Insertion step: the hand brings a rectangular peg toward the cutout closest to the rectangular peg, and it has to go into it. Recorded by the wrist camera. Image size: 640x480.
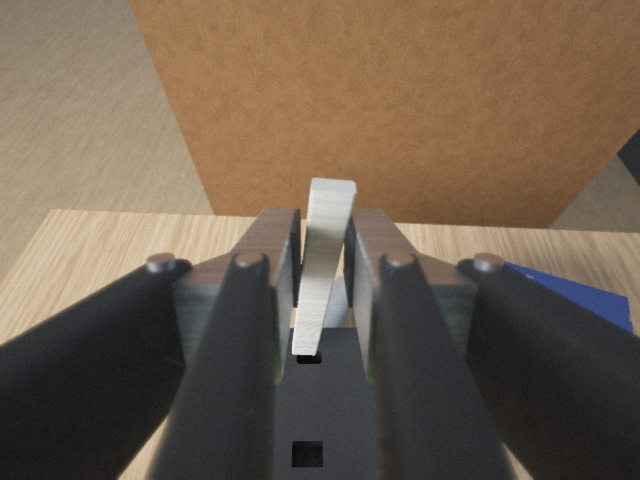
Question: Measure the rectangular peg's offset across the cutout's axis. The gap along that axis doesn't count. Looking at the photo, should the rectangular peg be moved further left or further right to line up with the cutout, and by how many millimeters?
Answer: Further right, 2 mm
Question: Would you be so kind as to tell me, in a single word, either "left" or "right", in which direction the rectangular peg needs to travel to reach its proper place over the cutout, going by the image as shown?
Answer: right
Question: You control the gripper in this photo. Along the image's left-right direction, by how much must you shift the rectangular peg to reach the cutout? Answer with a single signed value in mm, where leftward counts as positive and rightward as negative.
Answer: -2 mm
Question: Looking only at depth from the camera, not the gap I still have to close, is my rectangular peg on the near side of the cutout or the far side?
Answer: It's on the far side.
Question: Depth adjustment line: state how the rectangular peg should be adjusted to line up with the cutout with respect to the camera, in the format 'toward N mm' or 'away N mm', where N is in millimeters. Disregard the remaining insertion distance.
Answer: toward 2 mm
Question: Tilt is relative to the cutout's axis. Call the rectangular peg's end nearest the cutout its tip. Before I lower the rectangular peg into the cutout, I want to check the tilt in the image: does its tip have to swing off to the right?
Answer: Yes
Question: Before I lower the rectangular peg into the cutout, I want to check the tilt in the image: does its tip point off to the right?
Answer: No
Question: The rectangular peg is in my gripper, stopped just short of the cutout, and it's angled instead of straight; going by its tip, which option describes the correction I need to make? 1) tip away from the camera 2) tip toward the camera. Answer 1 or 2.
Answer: 1
